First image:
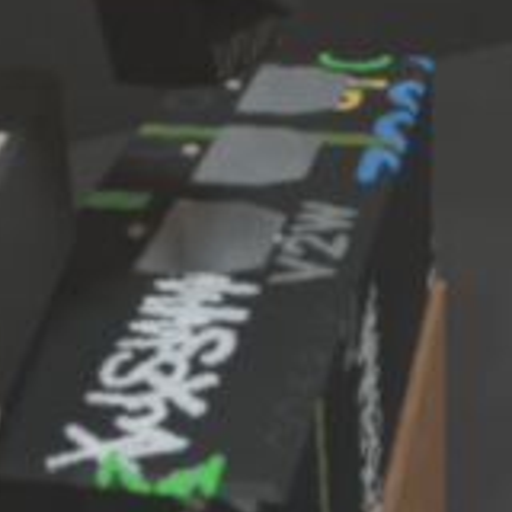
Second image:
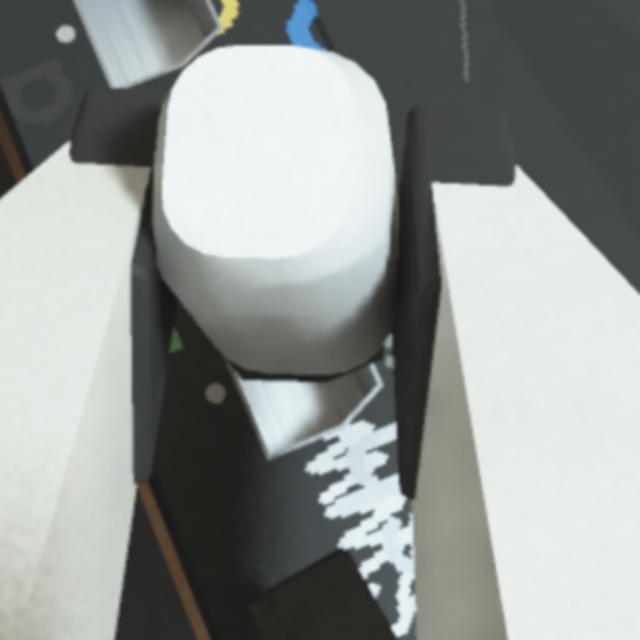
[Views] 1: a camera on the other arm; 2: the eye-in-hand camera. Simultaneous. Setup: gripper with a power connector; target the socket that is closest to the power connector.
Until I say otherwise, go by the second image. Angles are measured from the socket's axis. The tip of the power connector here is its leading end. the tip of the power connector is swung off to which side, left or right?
right
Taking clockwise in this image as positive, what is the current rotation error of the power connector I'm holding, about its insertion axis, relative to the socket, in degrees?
+26°
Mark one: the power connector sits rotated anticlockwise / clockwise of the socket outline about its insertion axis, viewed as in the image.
clockwise
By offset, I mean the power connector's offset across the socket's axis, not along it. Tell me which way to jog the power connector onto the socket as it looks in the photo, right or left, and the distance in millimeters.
Left, 1.1 millimeters
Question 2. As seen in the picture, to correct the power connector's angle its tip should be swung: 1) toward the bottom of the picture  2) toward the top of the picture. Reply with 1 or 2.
1
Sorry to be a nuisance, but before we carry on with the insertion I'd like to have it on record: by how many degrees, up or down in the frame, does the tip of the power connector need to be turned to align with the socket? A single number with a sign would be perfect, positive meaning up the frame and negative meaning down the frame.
-2°
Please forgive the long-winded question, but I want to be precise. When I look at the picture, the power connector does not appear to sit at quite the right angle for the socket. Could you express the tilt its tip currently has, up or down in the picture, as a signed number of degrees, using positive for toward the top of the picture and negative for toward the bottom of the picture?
+2°
